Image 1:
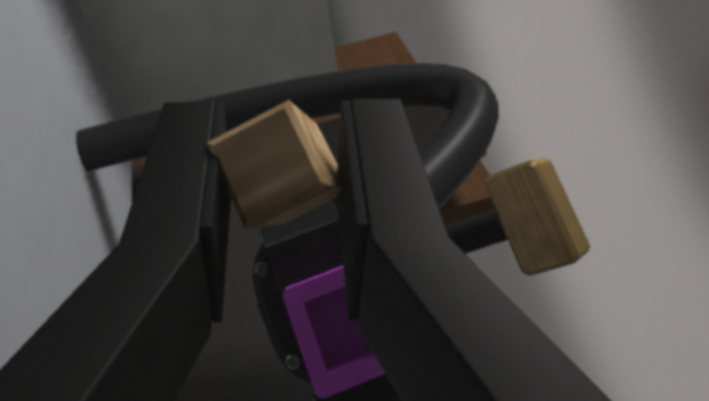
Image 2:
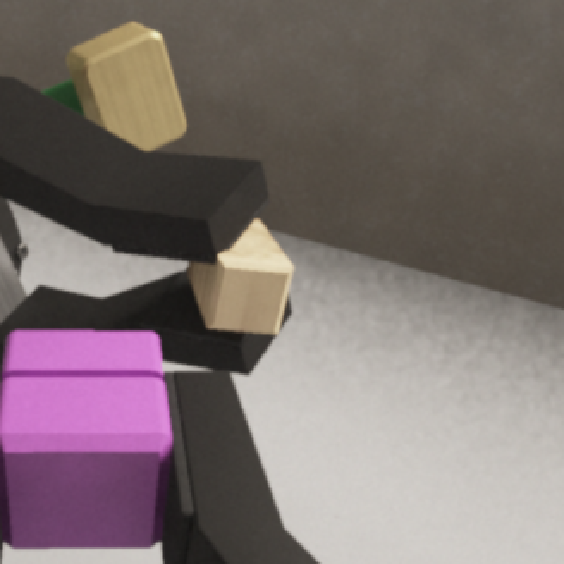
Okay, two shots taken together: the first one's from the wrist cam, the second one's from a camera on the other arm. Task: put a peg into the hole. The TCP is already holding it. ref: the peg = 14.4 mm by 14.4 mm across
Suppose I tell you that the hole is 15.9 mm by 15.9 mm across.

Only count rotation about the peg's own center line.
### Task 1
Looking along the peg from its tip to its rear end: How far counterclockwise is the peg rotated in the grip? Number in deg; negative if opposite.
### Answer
-25
